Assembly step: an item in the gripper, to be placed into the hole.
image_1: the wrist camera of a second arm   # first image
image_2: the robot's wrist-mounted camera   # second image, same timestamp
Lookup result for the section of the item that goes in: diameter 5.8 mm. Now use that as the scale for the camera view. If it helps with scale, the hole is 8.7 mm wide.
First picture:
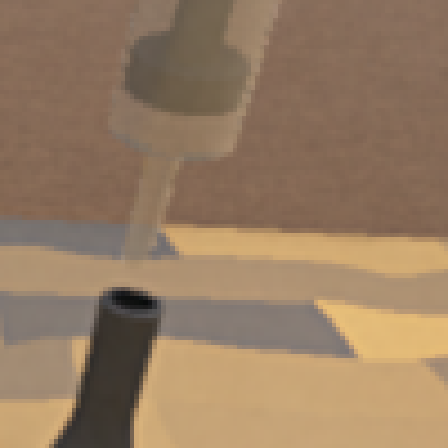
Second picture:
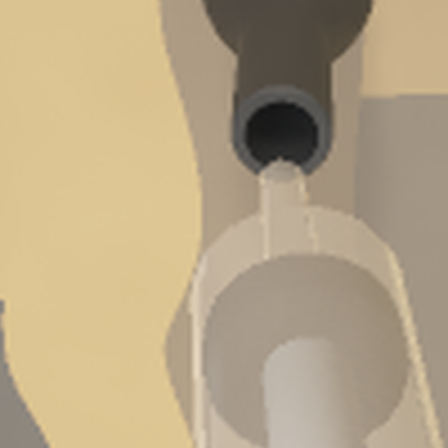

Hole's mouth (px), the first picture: (132, 300)
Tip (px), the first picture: (134, 262)
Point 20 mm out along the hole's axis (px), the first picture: (158, 197)
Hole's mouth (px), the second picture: (281, 136)
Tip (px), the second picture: (281, 178)
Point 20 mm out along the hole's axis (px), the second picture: (278, 223)
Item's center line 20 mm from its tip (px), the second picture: (294, 273)
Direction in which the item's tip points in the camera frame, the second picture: [-0.11, -0.65, 0.76]
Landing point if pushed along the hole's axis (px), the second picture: (282, 146)
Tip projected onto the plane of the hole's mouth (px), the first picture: (125, 300)
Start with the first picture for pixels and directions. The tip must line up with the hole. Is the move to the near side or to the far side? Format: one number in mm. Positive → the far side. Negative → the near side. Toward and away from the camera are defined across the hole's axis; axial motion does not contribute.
+0.5
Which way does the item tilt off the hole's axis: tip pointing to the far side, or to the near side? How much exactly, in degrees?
Far side, 5°
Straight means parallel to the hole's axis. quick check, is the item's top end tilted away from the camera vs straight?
no
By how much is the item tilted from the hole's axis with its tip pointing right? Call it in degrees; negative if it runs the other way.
-1
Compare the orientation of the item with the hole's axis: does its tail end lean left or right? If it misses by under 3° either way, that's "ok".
ok
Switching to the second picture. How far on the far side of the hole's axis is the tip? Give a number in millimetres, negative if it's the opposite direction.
+1.3
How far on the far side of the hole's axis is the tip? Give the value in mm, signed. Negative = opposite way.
+1.3
